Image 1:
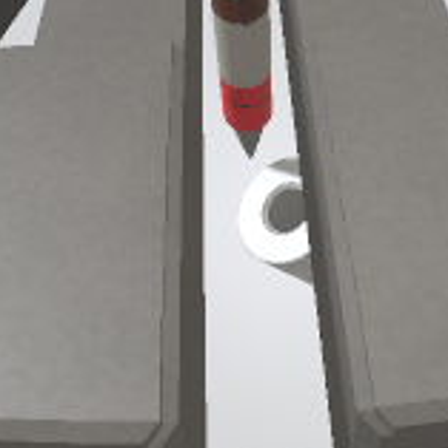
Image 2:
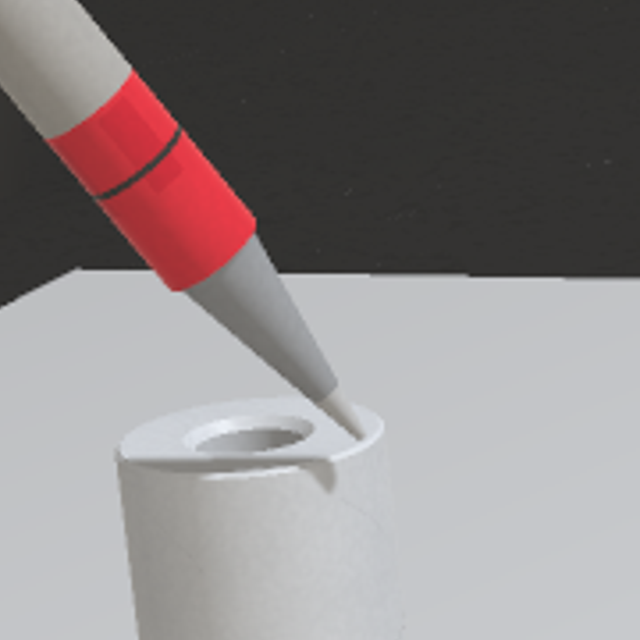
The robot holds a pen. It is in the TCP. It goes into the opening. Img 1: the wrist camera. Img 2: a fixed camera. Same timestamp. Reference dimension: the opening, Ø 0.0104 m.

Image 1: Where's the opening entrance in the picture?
(286, 208)

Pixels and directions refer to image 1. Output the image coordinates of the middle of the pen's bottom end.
(250, 157)

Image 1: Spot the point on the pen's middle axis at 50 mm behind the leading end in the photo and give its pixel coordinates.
(242, 36)

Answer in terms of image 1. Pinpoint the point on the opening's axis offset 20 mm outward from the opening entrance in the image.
(232, 176)

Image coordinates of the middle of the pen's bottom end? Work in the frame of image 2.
(362, 437)

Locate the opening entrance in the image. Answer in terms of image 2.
(248, 434)

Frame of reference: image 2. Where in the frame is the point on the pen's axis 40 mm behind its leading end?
(85, 100)

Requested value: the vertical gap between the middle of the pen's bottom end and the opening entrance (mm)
2.1 mm

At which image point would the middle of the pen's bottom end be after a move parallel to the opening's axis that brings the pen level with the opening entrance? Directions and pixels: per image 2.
(364, 459)

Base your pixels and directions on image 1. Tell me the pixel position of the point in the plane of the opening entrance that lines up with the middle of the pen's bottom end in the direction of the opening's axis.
(255, 160)

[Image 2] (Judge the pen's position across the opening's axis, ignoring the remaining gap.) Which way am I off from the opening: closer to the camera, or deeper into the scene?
Closer to the camera.

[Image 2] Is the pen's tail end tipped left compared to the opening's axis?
Yes

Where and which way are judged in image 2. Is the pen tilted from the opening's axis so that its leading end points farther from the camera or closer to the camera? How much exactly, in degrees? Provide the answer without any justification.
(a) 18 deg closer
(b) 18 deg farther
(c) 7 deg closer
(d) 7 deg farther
d

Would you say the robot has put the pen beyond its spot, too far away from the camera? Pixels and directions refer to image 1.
Yes

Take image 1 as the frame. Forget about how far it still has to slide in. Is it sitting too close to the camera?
No

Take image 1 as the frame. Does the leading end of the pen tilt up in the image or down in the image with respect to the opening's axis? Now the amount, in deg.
Down, 20 deg

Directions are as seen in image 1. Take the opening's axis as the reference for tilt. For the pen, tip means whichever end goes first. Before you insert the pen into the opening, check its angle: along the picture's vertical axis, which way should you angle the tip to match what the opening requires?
Up
